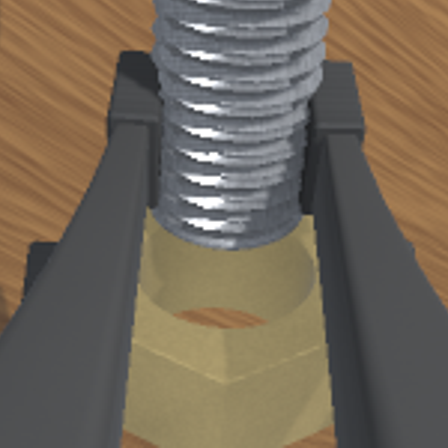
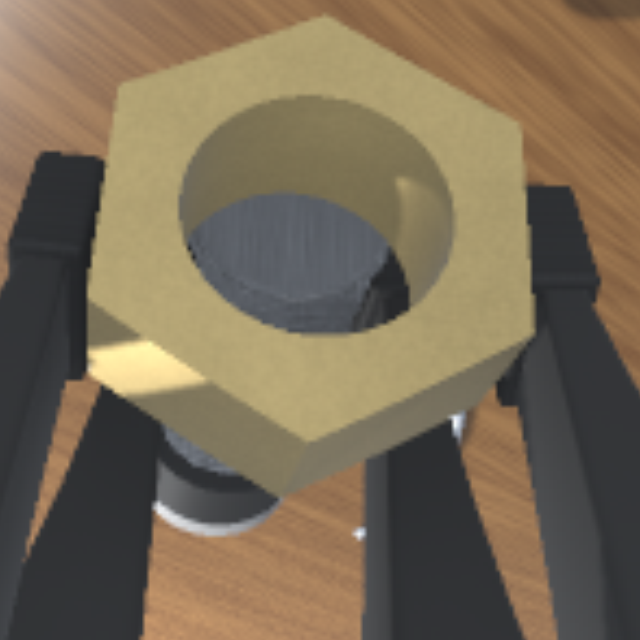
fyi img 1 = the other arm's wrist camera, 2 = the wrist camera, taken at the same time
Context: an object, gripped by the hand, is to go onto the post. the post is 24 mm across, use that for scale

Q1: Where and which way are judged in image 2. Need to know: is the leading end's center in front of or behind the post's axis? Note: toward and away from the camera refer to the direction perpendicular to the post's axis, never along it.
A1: in front
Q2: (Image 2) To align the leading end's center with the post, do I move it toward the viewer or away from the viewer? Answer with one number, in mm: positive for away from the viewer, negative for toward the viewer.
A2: 12
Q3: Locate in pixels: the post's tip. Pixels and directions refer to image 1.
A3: (226, 205)
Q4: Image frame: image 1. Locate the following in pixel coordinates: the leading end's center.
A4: (225, 267)
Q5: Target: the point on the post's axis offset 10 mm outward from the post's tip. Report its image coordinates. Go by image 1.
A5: (222, 255)
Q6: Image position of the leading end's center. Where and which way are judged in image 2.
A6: (290, 296)
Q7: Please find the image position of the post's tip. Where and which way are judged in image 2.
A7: (293, 199)
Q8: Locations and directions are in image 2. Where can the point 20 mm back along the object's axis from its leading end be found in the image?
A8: (318, 212)
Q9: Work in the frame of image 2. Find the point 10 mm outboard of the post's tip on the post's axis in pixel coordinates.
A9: (305, 158)
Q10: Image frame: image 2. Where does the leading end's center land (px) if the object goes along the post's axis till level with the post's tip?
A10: (288, 303)
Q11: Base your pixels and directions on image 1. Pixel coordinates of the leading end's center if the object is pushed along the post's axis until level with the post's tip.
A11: (226, 257)
